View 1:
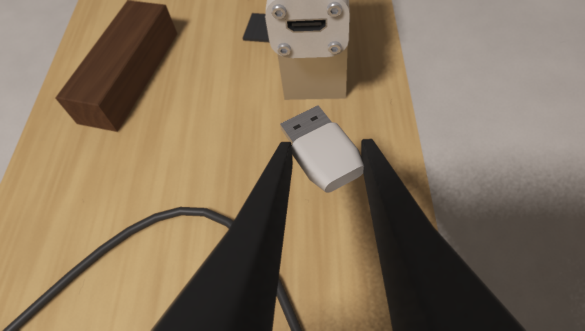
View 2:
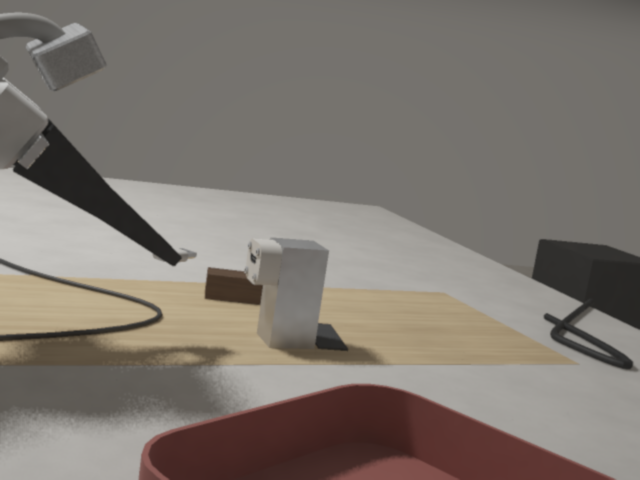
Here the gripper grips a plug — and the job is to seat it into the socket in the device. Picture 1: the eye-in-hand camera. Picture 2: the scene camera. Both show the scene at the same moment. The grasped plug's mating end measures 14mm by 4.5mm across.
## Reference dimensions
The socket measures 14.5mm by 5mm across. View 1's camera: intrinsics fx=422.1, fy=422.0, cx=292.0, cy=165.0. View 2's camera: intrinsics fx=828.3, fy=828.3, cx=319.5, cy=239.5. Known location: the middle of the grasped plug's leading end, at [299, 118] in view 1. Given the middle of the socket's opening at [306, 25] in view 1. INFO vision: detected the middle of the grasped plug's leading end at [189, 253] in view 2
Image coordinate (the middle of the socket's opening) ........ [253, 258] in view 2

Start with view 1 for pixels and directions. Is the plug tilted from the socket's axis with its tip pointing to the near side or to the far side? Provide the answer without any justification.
far side
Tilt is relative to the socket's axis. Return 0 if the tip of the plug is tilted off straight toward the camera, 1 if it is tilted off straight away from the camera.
1
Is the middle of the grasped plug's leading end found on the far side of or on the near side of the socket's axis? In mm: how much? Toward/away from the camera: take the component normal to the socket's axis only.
0 mm
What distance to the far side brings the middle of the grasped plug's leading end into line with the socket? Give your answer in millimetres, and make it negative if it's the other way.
0
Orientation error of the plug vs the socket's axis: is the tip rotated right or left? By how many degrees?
left, 32°
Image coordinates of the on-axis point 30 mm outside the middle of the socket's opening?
[303, 84]
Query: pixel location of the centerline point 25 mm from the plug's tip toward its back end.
[341, 174]
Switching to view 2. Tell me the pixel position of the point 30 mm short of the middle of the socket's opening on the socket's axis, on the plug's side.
[211, 255]
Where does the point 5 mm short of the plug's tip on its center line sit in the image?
[184, 254]
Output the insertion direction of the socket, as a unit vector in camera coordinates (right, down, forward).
[0.93, 0.07, 0.37]
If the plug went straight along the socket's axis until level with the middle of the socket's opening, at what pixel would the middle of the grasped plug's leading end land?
[252, 257]
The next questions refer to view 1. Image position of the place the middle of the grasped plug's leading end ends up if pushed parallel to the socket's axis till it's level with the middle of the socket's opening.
[304, 25]
